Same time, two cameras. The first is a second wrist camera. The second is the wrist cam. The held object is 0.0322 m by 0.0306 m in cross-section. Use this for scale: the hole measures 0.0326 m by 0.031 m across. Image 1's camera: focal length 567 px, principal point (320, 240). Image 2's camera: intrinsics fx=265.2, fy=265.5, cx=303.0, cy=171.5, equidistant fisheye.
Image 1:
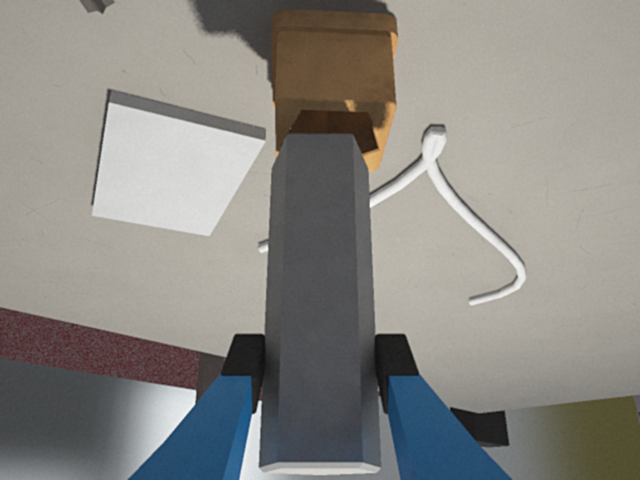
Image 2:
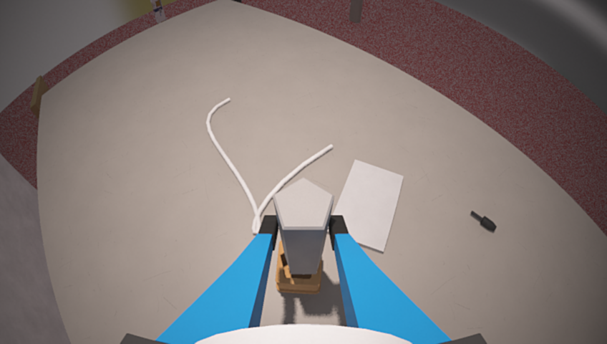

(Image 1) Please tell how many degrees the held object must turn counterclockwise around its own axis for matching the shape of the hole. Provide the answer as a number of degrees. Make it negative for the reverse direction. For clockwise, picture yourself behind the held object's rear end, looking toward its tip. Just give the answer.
-4
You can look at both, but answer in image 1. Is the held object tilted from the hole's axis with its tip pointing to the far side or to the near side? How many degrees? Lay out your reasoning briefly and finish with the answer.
Tip at (319, 156)
50 mm back along its center line: (319, 303)
If it were straight, that would be at (319, 303)
The difference has a component of 0.0 px to the near side
At about 1.14 px/mm, that's 0.0 / 1.14 = 0.0 mm
Its rear end leans asin(0.0 / 50) = 0° that way
Answer: 0°
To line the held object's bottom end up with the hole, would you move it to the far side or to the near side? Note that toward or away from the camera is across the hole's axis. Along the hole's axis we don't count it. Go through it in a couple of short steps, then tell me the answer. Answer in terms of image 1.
Image 1: tip at (319, 156), hole at (331, 138)
Image 2: tip at (303, 258), hole at (298, 262)
Let g be the gap along the axis, d the offset away from image 1's camera, and s the offset to the right in image 1
s ≈ -3.8 mm
In image 1 it looks 5.6 mm out along the axis: 0.81 g + 0.58 d + 0.01 s = 5.6
In image 2 it looks 2.8 mm out along the axis: 0.28 g + 0.96 d + 0.05 s = 2.8
Solving: g = 6.0 mm, d = 1.4 mm
Answer: Near side
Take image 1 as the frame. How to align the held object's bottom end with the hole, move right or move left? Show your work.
Tip at (319, 156), hole at (331, 138)
Gap along the axis ≈ 5.9 mm
Pushed straight in, it lands at (319, 141)
Its miss has a component of 11.7 px left
Scale that way ≈ 3.06 px/mm
Offset = 11.7 / 3.06 = 3.8 mm
Answer: Right
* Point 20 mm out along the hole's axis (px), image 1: (332, 192)
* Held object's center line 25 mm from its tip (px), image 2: (303, 248)
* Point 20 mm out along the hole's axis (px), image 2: (298, 255)
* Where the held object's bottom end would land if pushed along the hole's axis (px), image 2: (303, 260)
